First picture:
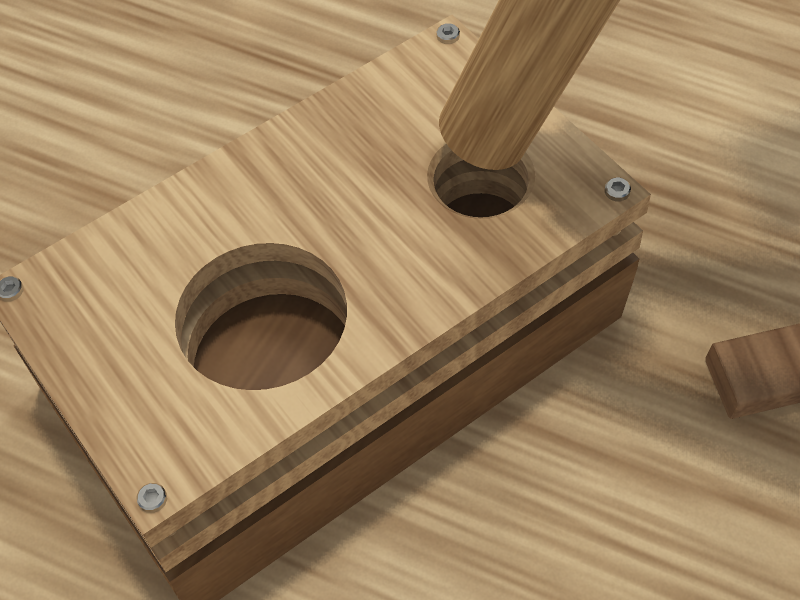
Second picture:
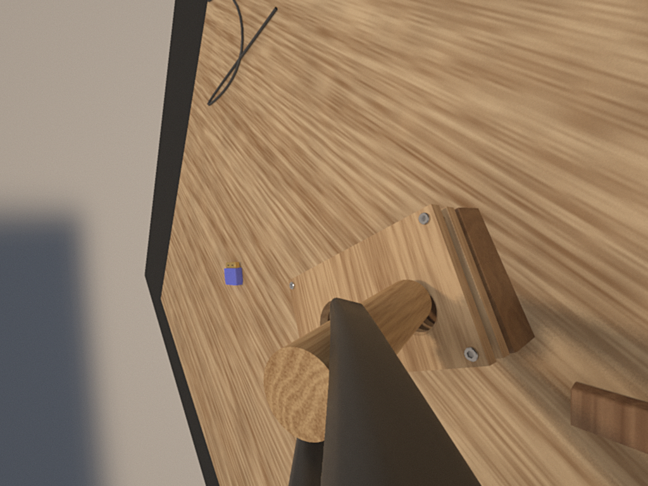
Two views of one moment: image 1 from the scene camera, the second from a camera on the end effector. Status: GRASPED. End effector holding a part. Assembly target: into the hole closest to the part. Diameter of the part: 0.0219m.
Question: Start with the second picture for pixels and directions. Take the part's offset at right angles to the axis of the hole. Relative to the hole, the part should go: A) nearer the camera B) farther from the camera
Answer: B
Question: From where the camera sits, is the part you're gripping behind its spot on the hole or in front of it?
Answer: In front
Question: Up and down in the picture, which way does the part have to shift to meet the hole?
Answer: Down
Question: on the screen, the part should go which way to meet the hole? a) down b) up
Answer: a
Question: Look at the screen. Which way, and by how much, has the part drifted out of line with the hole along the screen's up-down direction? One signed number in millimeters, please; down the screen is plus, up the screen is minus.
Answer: -4.5 mm
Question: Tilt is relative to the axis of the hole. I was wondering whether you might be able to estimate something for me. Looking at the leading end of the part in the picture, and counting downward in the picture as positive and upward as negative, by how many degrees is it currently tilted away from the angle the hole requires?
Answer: -10°
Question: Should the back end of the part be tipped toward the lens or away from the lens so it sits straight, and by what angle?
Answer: Away from the lens, 18°
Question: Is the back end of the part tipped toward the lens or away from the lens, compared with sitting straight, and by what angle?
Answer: Toward the lens, 18°
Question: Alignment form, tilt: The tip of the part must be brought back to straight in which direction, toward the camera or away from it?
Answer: The tip must be brought back 18° toward the camera.
